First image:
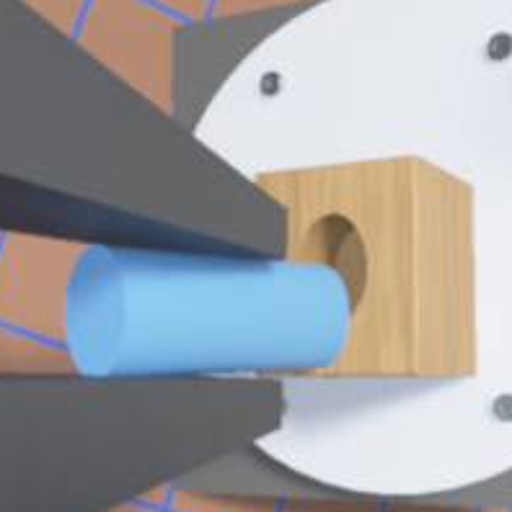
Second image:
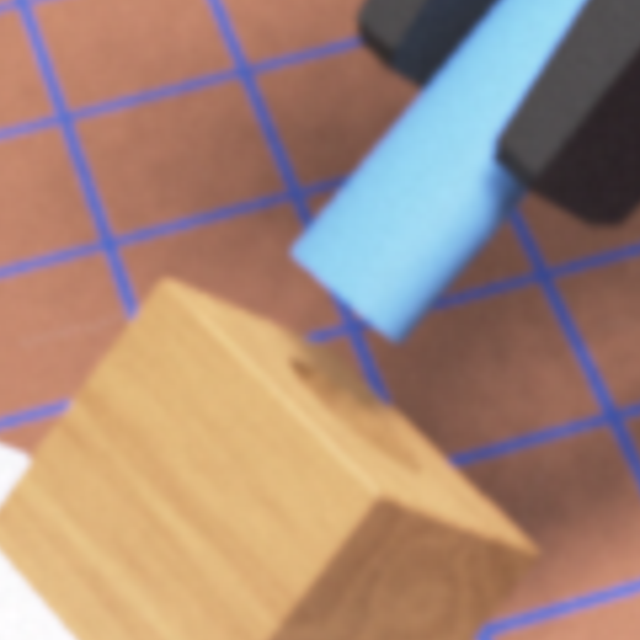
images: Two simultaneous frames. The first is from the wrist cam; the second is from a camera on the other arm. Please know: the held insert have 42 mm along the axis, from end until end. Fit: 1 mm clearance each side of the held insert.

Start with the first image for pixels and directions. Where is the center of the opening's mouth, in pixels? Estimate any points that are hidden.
(331, 269)
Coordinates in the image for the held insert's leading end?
(320, 316)
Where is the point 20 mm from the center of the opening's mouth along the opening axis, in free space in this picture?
(264, 254)
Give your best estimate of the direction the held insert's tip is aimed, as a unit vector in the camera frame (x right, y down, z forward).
[0.61, 0.00, 0.79]
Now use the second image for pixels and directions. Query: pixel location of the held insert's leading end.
(344, 298)
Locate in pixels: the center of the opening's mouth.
(354, 415)
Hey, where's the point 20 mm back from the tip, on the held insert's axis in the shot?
(502, 110)
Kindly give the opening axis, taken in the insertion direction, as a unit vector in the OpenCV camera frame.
[-0.59, 0.78, 0.19]
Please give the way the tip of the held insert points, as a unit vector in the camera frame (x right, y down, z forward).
[-0.64, 0.76, 0.05]
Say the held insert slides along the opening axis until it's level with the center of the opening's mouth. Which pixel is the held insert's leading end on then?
(296, 362)
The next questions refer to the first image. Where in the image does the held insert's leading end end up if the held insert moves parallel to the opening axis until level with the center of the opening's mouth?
(341, 319)
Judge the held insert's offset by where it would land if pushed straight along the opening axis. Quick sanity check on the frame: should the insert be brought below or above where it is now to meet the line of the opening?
Above
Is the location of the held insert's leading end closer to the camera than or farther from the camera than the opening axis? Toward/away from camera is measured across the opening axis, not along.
closer
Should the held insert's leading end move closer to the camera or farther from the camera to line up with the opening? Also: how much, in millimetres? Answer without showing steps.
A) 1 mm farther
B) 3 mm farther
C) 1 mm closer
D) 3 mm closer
B
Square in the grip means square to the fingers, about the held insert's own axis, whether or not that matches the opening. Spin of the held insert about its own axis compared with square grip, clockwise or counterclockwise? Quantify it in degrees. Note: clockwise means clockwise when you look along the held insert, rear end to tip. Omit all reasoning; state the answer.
clockwise, 0.2 degrees
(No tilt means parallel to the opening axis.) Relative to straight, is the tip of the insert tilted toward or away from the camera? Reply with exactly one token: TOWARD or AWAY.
TOWARD
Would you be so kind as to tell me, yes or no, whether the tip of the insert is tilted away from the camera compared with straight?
No
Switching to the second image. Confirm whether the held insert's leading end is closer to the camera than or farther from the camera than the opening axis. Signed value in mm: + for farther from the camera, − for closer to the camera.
3
